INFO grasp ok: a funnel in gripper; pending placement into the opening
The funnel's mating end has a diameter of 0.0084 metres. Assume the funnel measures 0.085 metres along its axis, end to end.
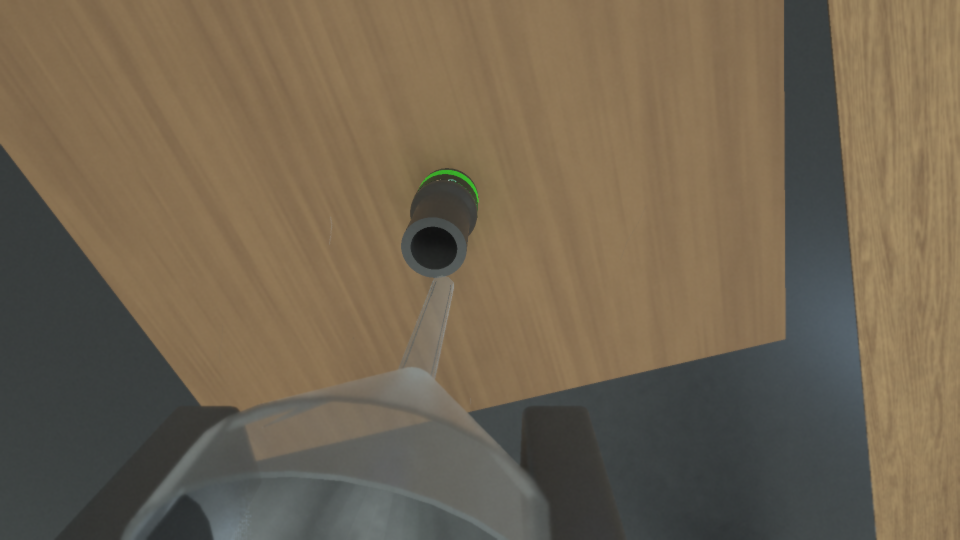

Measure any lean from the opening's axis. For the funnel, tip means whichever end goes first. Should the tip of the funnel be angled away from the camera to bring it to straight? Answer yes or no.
yes

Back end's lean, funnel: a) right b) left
b

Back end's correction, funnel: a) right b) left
a

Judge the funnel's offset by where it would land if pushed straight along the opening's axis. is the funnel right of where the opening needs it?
yes

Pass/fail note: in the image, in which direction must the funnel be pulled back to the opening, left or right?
Left
